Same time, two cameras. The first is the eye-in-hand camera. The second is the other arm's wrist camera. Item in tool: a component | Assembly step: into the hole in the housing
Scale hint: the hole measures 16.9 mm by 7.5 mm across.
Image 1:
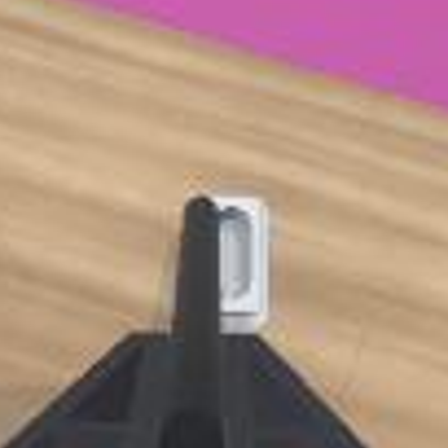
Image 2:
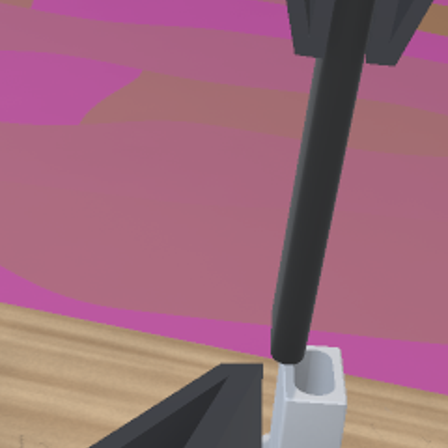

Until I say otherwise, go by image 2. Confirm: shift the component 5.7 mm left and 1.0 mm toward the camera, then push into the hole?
Not yet. That move goes the wrong way. Swing the component's tail end 2° left and 21° away from the camera, pivoting on its lower end. Shift the component 5.7 mm right and 1.0 mm toward the camera. Then push it straight in.
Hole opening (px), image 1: (231, 253)
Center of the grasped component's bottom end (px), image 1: (200, 239)
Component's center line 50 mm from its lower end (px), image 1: (196, 337)
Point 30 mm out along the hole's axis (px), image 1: (235, 236)
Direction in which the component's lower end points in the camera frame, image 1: [0.02, -0.15, 0.99]
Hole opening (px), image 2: (313, 371)
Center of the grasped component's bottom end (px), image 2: (288, 331)
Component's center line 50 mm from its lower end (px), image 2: (326, 126)
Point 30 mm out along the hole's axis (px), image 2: (334, 224)
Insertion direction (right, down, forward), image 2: [-0.16, 0.94, 0.30]
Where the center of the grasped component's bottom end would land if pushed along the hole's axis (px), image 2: (283, 365)
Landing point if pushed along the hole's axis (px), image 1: (200, 243)
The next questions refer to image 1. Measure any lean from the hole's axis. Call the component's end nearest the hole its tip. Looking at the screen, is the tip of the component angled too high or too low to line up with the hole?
Too high
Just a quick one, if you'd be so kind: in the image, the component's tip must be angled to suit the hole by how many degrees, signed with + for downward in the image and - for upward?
+21°
